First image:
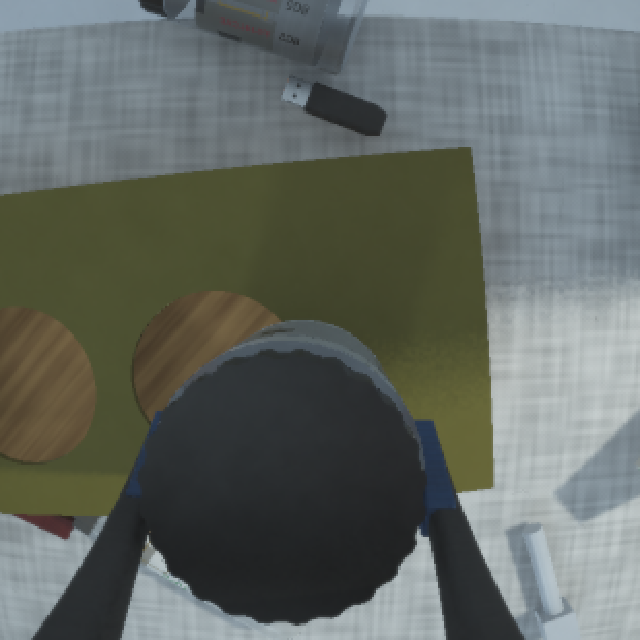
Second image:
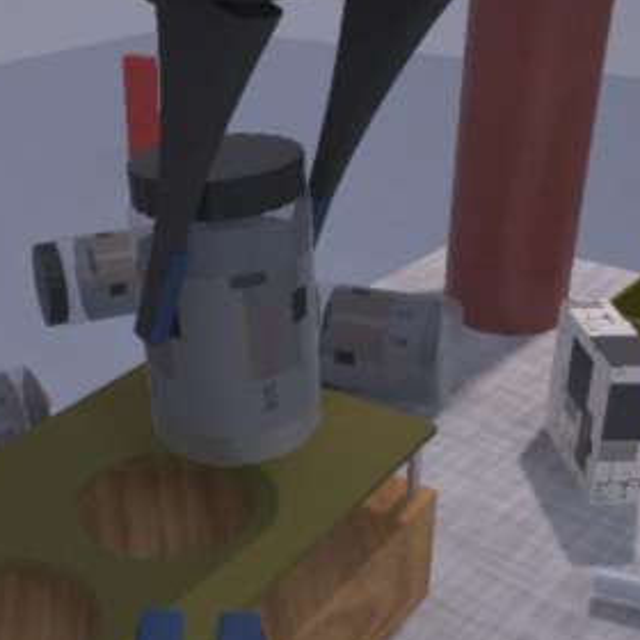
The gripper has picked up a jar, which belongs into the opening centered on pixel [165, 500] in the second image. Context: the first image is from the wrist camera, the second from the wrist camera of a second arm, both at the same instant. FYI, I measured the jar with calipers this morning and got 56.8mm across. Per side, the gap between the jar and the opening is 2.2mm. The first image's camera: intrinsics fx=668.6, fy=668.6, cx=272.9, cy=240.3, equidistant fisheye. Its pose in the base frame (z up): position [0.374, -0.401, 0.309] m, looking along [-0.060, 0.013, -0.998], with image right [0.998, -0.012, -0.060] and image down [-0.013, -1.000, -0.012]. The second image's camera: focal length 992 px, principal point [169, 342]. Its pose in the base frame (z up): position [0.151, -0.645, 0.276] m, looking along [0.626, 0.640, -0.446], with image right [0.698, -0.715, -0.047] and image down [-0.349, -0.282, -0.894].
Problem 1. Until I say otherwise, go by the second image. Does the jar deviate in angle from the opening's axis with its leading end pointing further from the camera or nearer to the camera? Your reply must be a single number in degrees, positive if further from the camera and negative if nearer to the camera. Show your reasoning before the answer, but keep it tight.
Leading end at [237, 424]
50 mm back along its center line: [226, 289]
If it were straight, that would be at [234, 290]
The difference has a component of 1.2 px further from the camera
At about 1.25 px/mm, that's 1.2 / 1.25 = 1.0 mm
Its tail end leans asin(1.0 / 50) = 1° that way, so its leading end points nearer to the camera
=> -1

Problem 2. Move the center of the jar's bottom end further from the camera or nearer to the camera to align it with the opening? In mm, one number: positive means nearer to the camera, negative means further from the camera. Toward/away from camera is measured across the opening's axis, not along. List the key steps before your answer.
The second image: leading end at [237, 424], opening at [165, 500]
The first image: leading end at [302, 407], opening at [215, 377]
Let g be the gap along the axis, d the offset away from the second image's camera, and s the offset to the right in the second image
s ≈ 25.5 mm
In the second image it looks 24.5 mm out along the axis: 0.81 g + 0.58 d - 0.03 s = 24.5
In the first image it looks -9.2 mm out along the axis: 0.24 g - 0.96 d + 0.14 s = -9.2
Solving: g = 18.4 mm, d = 17.9 mm
=> +17.9
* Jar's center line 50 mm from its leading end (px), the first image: [293, 443]
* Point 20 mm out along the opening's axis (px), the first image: [206, 389]
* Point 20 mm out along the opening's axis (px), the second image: [162, 450]
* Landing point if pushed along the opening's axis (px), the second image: [238, 468]
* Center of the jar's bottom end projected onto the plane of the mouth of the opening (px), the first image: [303, 394]

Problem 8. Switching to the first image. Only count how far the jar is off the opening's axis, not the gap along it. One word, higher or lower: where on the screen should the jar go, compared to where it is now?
higher

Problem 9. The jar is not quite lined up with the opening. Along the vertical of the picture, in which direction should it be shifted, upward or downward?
Upward

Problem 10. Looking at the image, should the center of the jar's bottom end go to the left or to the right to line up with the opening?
Left
